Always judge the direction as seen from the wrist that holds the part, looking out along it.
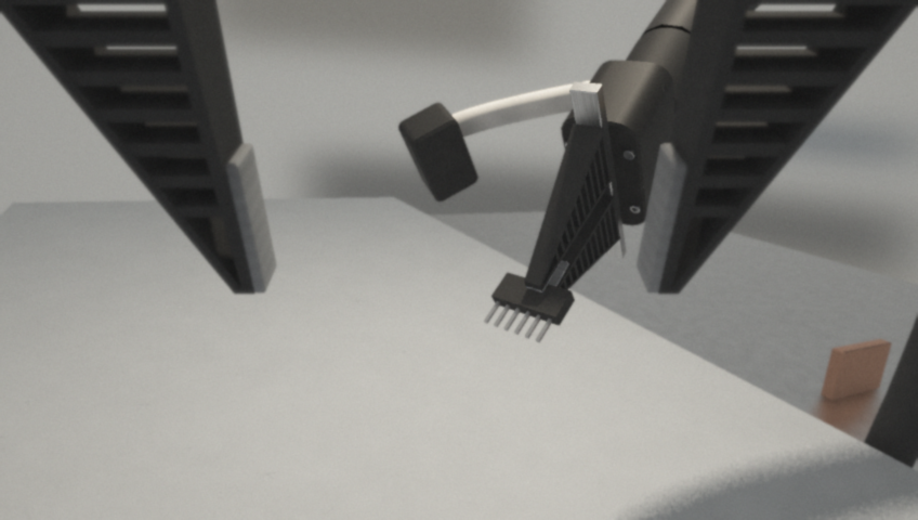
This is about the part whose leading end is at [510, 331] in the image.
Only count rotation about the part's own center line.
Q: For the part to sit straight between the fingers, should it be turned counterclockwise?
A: Yes

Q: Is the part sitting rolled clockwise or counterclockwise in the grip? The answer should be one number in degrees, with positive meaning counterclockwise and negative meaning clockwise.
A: -5
